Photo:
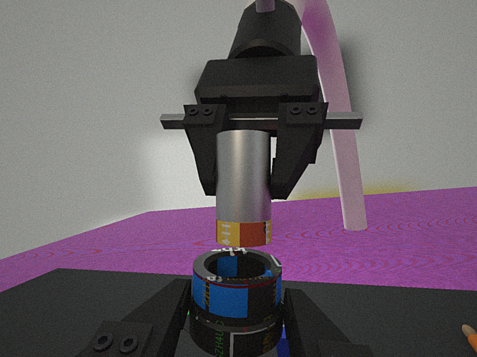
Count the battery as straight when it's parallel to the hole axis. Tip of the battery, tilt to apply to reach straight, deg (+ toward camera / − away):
-5°
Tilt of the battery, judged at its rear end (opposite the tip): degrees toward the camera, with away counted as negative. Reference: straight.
-5°
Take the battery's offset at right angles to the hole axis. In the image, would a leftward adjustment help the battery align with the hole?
Yes
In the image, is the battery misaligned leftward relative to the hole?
No
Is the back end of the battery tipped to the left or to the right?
left
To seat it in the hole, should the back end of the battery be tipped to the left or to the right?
right
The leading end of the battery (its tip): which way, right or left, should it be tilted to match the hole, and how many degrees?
Left, 2°
